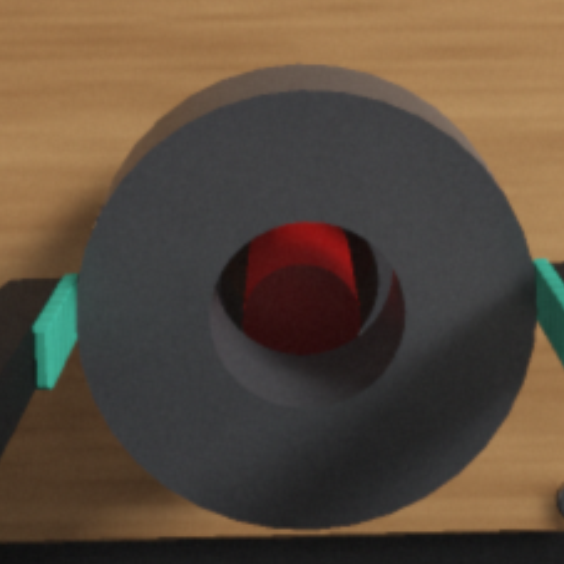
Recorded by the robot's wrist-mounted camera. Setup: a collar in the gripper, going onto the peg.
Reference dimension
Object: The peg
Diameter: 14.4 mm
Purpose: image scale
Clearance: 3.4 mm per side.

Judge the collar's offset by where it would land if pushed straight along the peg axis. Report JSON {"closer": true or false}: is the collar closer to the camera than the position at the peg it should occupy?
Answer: {"closer": true}
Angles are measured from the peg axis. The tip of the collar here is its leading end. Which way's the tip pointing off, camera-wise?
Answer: Toward the camera.
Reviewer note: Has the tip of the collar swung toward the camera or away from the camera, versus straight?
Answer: The tip has swung 4° toward the camera.
